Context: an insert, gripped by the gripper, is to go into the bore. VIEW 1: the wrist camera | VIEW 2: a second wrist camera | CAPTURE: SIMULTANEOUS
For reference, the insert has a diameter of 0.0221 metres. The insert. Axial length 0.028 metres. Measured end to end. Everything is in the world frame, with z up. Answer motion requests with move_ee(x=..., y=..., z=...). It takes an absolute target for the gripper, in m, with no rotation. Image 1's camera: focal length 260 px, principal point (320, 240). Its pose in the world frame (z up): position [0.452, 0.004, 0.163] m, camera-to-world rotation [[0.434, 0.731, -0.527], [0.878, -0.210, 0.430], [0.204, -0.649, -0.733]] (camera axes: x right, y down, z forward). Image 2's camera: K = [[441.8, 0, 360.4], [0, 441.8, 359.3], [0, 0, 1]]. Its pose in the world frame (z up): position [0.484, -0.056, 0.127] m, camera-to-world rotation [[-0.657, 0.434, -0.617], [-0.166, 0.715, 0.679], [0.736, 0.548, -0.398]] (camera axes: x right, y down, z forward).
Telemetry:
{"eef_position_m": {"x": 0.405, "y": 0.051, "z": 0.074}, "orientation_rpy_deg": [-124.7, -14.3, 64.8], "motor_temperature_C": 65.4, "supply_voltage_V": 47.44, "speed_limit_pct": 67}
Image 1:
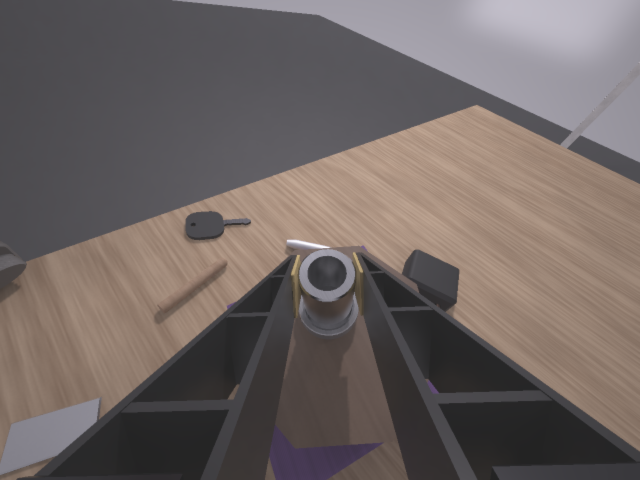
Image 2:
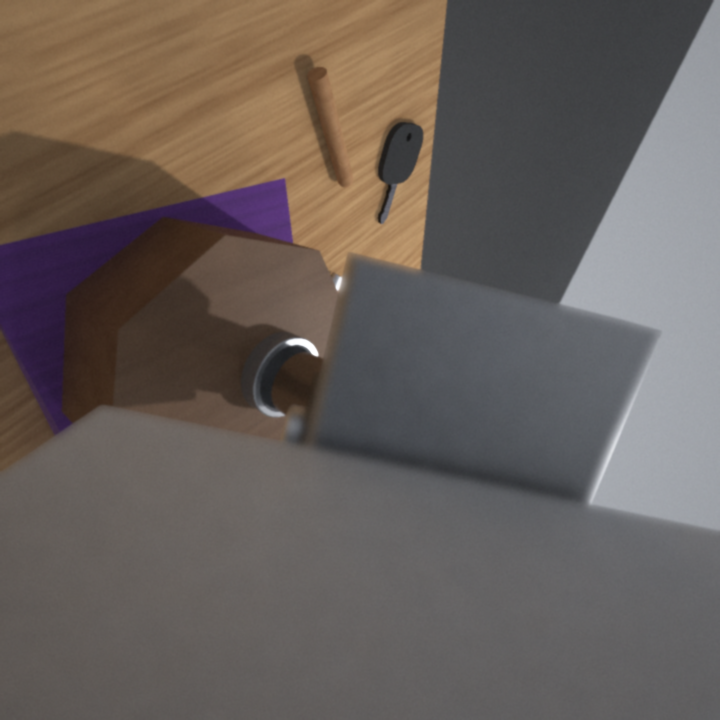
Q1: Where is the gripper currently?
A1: {"x": 0.405, "y": 0.051, "z": 0.074}
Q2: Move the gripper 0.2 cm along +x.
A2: move_ee(x=0.407, y=0.051, z=0.074)
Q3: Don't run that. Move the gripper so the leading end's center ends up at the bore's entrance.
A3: move_ee(x=0.405, y=0.052, z=0.070)
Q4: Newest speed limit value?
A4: 67%
